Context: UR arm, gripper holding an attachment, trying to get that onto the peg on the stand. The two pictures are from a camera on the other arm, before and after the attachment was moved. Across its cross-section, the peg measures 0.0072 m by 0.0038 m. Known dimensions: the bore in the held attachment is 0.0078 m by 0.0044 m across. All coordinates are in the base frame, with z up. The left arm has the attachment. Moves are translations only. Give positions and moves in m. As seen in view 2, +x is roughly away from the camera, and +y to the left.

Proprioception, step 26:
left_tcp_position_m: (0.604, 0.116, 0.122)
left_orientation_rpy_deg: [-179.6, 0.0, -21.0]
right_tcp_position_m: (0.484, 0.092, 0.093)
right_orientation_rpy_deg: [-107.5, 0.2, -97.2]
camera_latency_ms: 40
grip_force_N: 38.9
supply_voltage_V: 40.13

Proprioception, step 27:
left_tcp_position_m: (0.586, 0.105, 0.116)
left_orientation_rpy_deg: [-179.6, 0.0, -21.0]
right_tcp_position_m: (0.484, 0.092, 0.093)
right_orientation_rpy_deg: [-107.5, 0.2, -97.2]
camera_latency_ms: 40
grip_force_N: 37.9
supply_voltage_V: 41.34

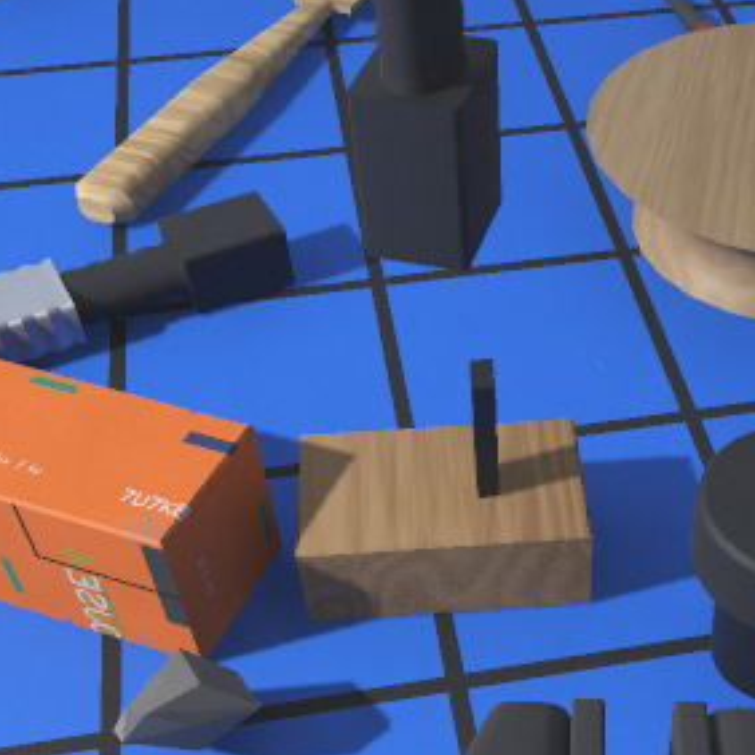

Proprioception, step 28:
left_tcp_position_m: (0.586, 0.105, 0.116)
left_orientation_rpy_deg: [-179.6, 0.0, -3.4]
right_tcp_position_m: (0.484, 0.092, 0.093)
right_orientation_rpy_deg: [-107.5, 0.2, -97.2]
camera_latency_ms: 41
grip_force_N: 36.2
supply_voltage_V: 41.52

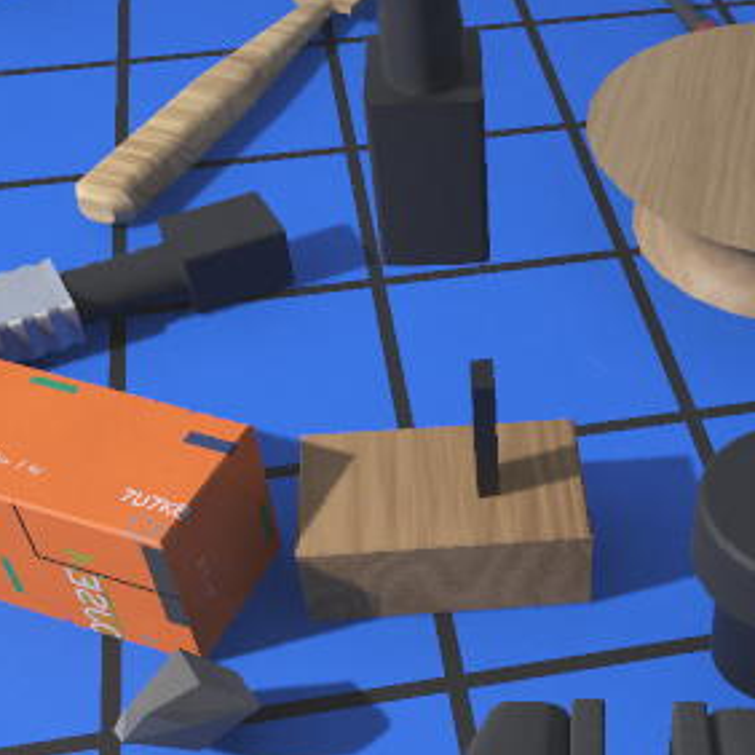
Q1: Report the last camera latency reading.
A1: 41 ms

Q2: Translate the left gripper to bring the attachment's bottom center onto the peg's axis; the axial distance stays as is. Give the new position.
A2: (0.589, 0.099, 0.116)
